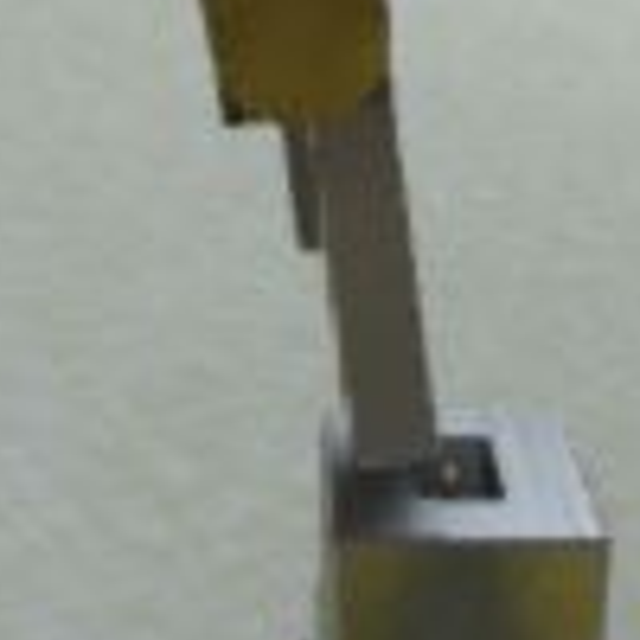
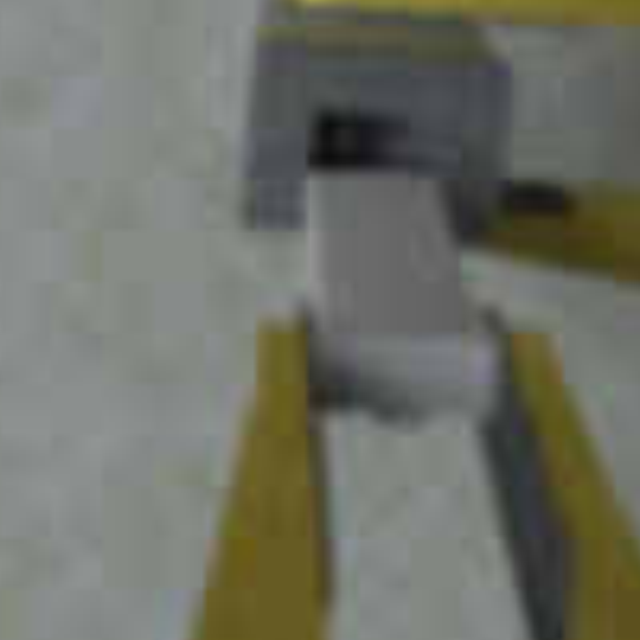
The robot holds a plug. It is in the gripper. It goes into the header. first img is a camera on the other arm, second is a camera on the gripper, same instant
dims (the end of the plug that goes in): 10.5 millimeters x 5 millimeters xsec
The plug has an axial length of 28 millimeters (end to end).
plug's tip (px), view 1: [389, 432]
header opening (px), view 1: [454, 465]
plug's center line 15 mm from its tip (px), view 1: [357, 199]
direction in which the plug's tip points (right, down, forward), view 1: [0.15, 0.96, 0.23]
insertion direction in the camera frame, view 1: [-0.01, 0.97, 0.23]
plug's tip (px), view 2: [370, 200]
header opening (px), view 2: [376, 146]
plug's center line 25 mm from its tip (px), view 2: [400, 355]
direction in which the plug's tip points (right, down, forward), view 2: [-0.02, -0.23, 0.97]
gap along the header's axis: 2 mm
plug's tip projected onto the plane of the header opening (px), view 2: [368, 194]
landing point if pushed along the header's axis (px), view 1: [388, 463]

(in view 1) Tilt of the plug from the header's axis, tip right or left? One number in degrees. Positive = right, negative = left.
9

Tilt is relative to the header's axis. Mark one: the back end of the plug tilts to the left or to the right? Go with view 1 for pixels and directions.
left
